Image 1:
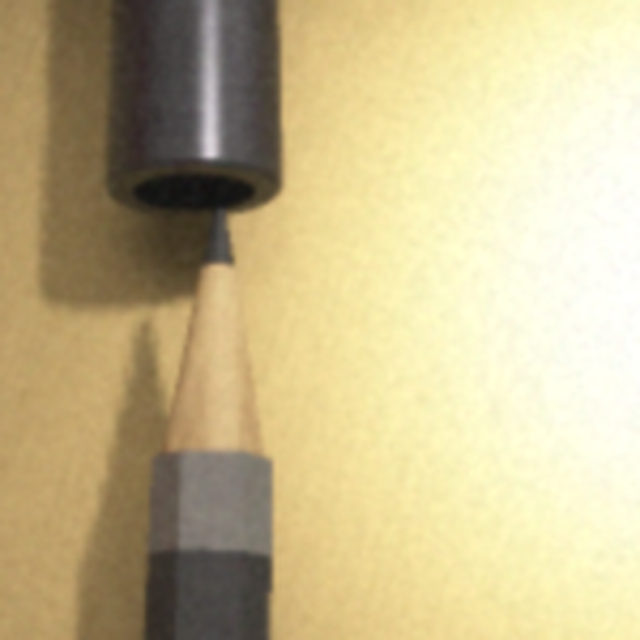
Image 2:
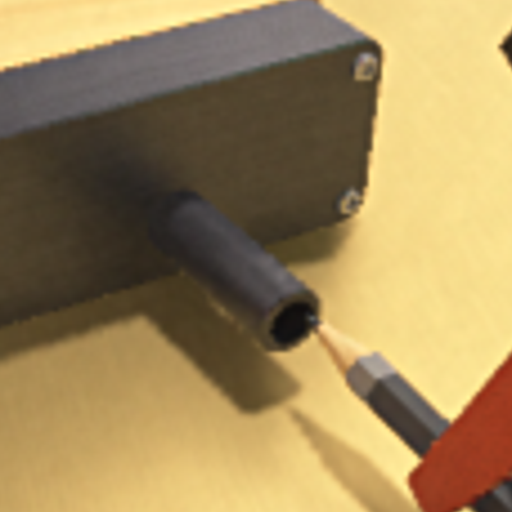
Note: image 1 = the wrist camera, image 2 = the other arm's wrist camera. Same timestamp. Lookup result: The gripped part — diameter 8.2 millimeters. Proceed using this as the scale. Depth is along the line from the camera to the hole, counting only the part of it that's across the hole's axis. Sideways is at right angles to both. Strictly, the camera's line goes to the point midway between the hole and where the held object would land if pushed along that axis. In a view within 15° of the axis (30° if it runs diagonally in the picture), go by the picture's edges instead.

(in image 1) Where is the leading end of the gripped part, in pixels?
(220, 210)
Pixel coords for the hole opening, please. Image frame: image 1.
(193, 192)
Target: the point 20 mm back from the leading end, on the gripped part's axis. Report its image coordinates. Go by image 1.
(211, 509)
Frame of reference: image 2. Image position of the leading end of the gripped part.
(308, 316)
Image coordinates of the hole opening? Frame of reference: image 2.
(292, 322)
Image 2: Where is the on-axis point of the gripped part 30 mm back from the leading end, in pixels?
(411, 417)
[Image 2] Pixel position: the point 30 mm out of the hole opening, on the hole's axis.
(398, 416)
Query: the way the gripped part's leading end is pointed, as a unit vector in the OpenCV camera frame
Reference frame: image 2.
[-0.45, -0.58, 0.69]
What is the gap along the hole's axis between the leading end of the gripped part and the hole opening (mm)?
2 mm
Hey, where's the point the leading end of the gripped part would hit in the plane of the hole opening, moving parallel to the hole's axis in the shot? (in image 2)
(302, 311)
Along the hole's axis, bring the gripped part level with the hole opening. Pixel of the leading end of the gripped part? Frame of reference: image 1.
(220, 184)
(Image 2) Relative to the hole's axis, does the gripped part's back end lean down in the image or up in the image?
down
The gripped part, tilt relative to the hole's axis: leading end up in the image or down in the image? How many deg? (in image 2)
up, 3°
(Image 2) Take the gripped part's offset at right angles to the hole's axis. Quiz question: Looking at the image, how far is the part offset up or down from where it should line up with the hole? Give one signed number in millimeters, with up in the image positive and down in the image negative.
+3 mm
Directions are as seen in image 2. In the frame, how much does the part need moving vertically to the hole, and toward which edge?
3 mm, toward the bottom edge
